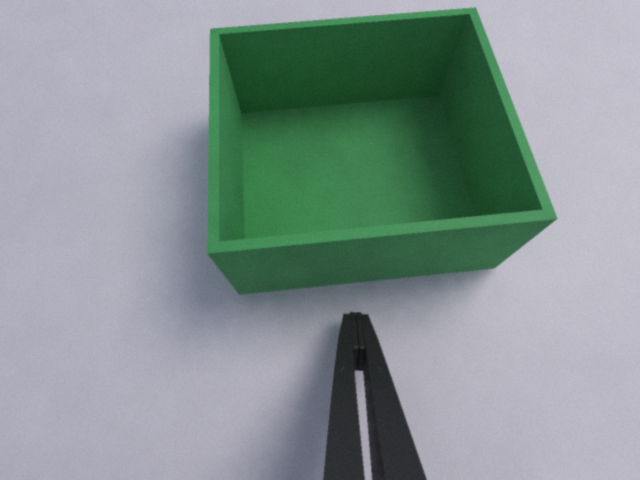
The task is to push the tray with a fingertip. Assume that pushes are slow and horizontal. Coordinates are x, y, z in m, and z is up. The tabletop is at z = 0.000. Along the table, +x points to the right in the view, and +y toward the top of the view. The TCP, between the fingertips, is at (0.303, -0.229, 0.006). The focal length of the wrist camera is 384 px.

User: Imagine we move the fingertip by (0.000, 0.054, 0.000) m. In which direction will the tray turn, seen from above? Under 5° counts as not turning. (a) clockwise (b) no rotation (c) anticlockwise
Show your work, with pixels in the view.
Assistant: The push goes from (354, 322) to (351, 212).
In the view, it goes mostly up.
The center of mass is at (355, 160). Projected to the push's height, it's at (353, 176).
The push's line passes through the center of mass.
Pushing up, through the center of mass, slides it with almost no turn.
Answer: b

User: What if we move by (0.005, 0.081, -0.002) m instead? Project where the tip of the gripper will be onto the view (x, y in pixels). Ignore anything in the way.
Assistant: (358, 168)
